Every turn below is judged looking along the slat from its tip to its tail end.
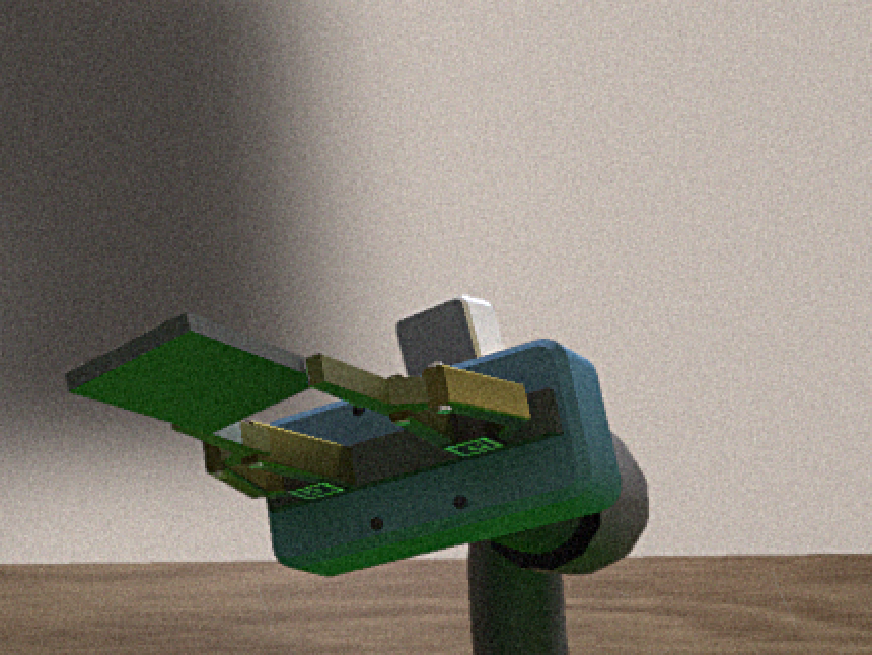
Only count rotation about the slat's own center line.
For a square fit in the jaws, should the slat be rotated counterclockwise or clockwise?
clockwise
